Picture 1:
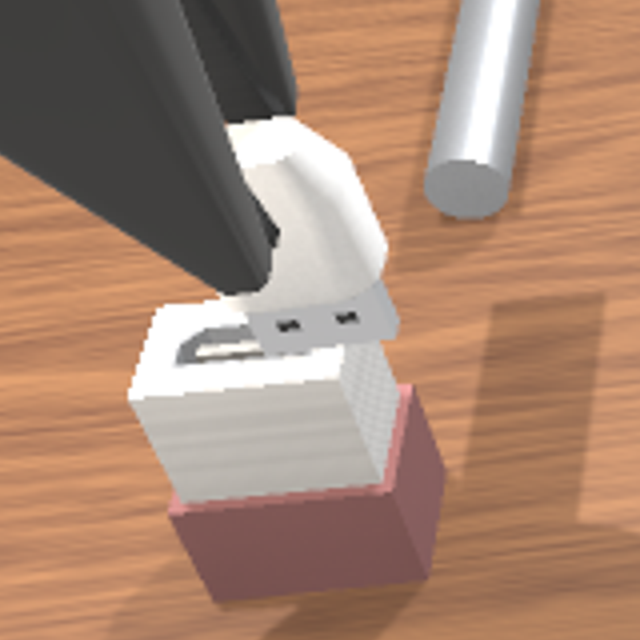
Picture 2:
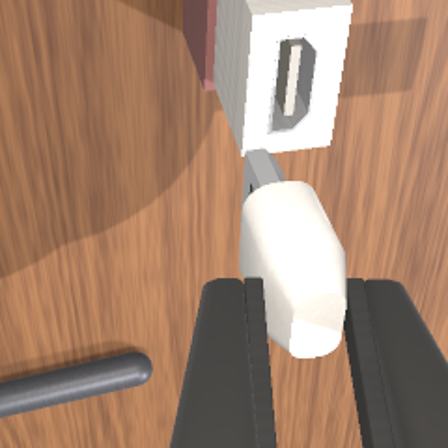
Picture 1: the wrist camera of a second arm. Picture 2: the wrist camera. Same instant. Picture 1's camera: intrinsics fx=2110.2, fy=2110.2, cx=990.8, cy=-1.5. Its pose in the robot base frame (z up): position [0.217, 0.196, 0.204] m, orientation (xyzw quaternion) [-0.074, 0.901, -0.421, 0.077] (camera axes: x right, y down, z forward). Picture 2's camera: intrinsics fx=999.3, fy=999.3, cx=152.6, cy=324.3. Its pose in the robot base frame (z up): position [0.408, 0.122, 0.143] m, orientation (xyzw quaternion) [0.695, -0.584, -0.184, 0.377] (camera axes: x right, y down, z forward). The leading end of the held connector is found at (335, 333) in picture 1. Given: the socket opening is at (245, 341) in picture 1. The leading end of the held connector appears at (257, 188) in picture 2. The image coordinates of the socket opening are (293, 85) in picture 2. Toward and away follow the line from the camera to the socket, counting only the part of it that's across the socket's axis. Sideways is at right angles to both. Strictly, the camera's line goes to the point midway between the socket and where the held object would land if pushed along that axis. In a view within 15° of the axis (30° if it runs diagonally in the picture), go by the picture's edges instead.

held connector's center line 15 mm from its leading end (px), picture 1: (286, 234)
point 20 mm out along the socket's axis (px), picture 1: (187, 212)
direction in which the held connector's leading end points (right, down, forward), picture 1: [0.13, 0.77, 0.63]
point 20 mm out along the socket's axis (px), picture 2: (339, 180)
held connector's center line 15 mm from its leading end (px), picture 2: (288, 259)
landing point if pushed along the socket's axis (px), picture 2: (247, 162)
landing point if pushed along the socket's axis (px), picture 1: (350, 369)
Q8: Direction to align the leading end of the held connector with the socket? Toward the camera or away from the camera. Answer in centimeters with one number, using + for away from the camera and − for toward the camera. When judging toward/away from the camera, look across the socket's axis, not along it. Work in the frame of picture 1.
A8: 1.06
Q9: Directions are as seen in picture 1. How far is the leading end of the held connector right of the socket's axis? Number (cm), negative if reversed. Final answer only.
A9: 0.86
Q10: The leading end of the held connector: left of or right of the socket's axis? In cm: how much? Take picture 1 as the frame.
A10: 0.86 cm right
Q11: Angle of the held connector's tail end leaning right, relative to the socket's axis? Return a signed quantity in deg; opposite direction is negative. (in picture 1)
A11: -2
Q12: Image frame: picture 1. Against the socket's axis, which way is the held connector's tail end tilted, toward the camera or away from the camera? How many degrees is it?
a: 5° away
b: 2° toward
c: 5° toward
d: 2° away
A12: d
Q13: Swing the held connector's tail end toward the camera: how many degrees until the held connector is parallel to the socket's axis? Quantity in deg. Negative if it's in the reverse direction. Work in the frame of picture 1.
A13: 2
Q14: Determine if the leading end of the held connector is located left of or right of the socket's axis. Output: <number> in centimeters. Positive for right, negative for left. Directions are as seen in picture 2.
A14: -1.00
